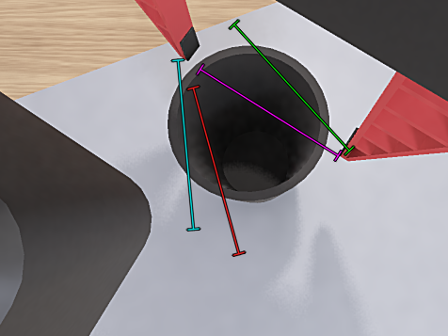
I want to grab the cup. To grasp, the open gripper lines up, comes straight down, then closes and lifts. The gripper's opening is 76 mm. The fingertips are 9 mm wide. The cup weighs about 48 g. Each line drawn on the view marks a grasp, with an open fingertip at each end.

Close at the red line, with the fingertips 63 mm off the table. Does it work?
No
